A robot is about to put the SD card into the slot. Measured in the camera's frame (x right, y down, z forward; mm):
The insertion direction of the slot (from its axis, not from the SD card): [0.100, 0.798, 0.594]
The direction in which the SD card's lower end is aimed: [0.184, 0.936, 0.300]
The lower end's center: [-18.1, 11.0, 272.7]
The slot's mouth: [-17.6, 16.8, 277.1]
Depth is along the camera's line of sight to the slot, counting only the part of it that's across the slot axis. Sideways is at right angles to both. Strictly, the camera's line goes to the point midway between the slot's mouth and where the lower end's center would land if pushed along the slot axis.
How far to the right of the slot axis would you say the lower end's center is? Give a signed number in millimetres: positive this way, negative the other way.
+0.2

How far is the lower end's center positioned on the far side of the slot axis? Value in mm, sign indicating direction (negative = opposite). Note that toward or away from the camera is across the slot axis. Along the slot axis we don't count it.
-0.1

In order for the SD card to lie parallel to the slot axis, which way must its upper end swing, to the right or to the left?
right

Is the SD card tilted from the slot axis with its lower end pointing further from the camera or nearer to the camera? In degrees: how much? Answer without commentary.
19° nearer
